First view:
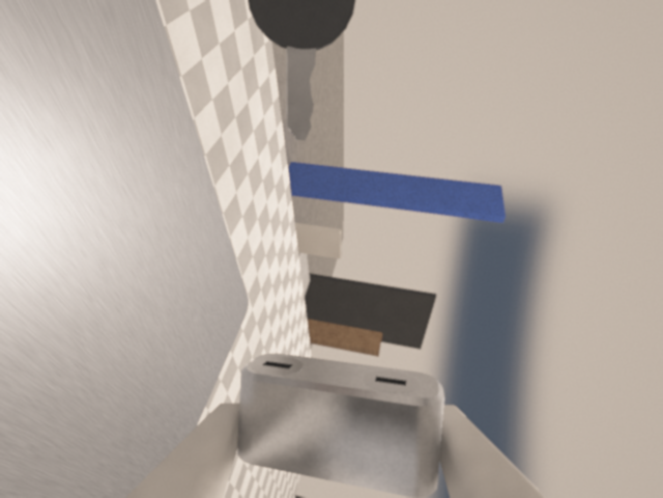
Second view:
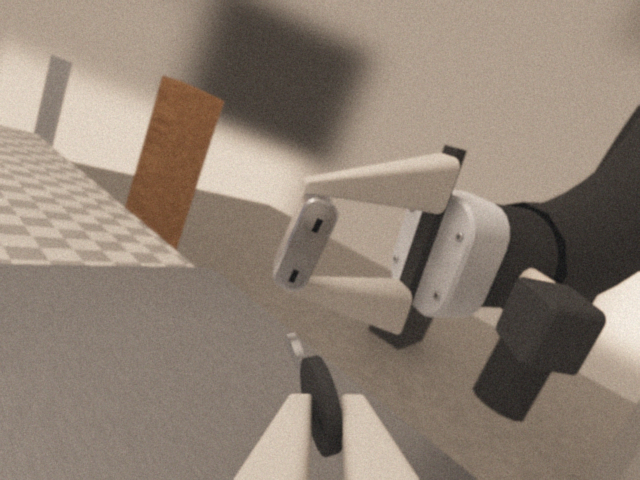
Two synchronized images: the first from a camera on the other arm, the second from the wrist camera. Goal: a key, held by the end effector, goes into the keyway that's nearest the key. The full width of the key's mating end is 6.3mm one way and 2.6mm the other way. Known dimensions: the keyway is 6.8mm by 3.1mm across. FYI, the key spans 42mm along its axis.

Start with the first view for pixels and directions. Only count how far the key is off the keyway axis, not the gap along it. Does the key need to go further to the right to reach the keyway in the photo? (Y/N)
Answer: N

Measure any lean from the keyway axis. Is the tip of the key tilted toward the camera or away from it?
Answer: away

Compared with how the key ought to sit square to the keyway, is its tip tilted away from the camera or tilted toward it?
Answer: Away from the camera

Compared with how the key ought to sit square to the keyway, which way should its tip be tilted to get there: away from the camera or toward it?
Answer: Toward it

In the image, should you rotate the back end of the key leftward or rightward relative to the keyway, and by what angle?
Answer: Rightward, 3°

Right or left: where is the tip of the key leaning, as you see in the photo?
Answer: right

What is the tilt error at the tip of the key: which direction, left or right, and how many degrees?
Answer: Right, 3°

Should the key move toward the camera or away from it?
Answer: toward
